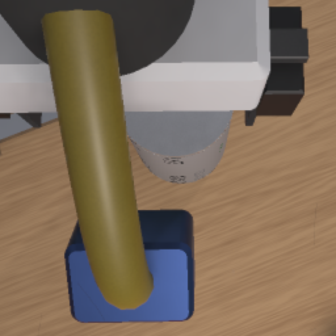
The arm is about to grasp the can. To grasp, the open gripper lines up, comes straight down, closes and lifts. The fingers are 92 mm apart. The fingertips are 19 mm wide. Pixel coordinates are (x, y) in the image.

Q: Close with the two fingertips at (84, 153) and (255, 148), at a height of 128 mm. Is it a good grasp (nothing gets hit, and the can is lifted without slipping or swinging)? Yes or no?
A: No
